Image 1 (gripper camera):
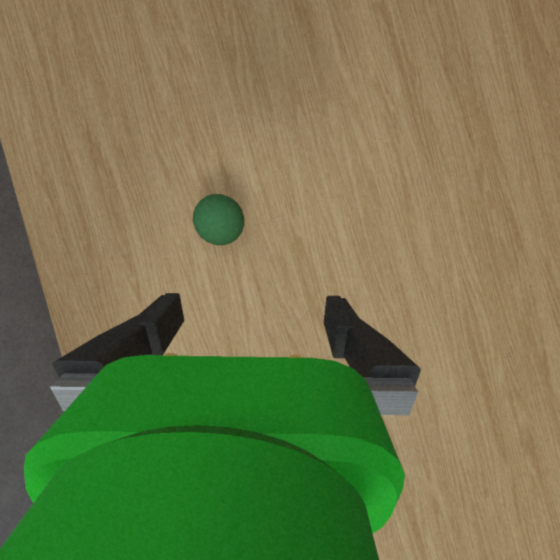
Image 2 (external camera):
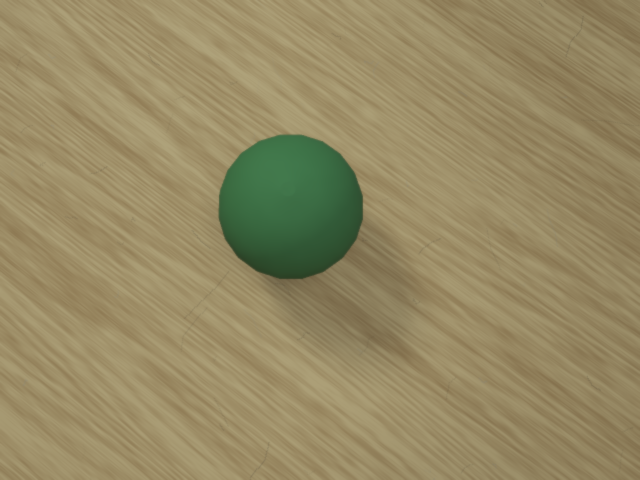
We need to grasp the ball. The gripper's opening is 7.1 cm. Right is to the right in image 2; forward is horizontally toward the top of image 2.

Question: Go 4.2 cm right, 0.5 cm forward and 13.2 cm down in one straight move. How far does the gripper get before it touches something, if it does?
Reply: All the way
